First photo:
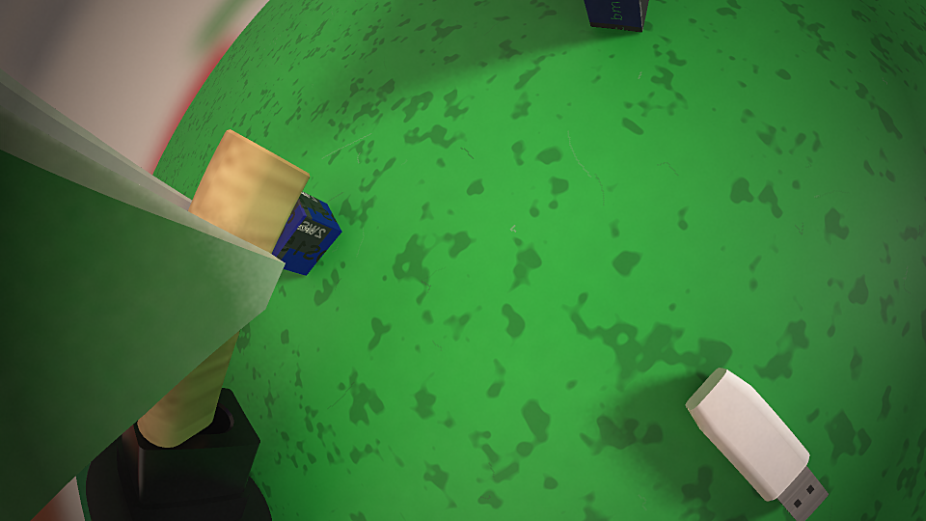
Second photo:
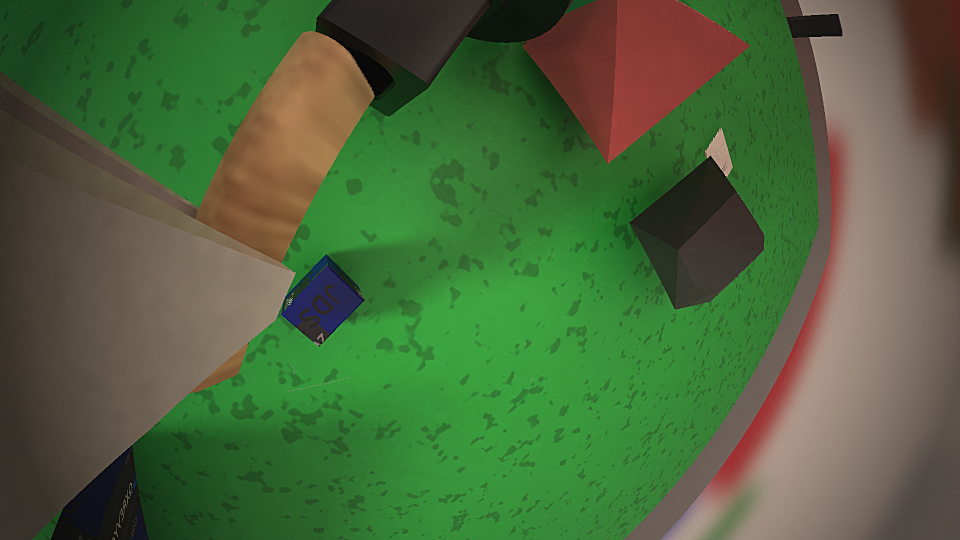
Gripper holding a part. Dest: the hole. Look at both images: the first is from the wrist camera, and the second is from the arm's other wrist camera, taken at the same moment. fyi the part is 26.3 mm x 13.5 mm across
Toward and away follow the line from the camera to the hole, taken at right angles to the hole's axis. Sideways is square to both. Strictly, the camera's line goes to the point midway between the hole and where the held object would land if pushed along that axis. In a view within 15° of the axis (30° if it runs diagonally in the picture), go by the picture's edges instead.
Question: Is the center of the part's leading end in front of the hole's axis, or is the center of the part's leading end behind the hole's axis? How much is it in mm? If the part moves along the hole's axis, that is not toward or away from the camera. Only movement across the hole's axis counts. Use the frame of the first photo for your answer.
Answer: In front, 6.5 mm
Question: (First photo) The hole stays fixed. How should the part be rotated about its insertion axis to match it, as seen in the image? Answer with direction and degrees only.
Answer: clockwise 30 degrees
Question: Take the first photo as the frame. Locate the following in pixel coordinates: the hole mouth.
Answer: (191, 414)
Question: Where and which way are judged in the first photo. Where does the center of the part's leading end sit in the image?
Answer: (176, 420)
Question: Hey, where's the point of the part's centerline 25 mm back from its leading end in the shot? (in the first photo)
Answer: (193, 346)
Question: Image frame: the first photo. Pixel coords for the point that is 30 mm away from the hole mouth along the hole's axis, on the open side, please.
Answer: (213, 329)
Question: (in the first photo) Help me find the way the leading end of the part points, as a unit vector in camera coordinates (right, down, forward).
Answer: [-0.49, 0.87, 0.00]
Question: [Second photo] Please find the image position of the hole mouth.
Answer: (359, 76)
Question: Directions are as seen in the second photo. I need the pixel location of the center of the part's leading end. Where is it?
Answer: (341, 66)
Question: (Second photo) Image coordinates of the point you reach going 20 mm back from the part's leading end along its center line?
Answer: (288, 148)
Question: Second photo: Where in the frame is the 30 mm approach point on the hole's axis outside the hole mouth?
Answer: (289, 191)
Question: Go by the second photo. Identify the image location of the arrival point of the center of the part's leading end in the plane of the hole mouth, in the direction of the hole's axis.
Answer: (347, 58)
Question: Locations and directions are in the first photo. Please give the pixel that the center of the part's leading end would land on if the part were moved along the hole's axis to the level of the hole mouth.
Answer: (175, 425)
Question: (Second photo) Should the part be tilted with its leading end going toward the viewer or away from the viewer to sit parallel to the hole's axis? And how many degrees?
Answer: 0°
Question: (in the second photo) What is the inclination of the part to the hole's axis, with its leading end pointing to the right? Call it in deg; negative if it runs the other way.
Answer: 0
